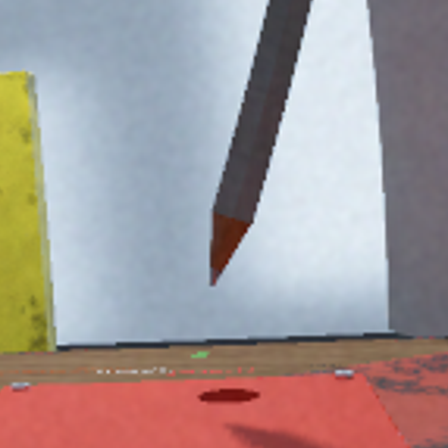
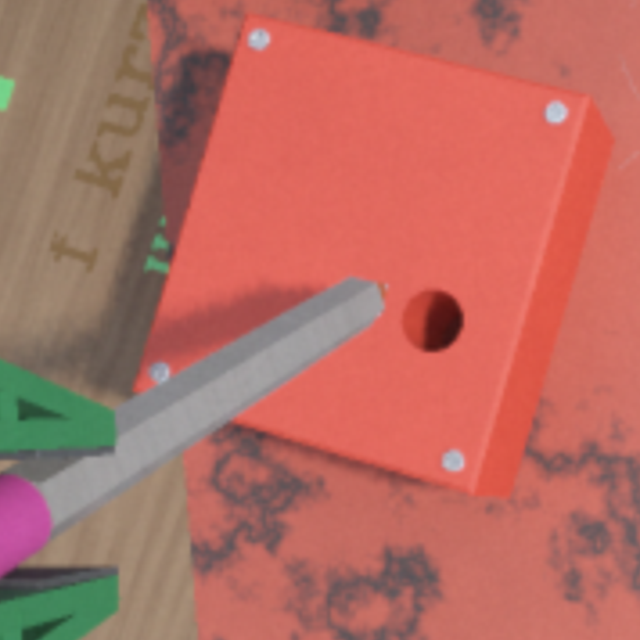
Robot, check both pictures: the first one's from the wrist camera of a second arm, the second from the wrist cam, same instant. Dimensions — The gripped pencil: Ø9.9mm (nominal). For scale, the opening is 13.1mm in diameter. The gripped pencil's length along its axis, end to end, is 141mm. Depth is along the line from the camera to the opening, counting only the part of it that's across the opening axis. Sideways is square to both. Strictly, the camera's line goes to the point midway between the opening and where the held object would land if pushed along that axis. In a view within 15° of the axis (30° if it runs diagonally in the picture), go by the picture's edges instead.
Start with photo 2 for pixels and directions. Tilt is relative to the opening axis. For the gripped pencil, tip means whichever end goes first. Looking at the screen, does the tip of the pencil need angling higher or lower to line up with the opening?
Lower

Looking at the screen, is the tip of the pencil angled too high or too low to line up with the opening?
Too high

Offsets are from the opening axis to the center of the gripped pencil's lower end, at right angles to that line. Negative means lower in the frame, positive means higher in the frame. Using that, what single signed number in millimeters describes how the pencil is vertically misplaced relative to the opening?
+1.8 mm

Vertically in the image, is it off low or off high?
High

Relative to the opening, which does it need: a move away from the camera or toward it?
toward
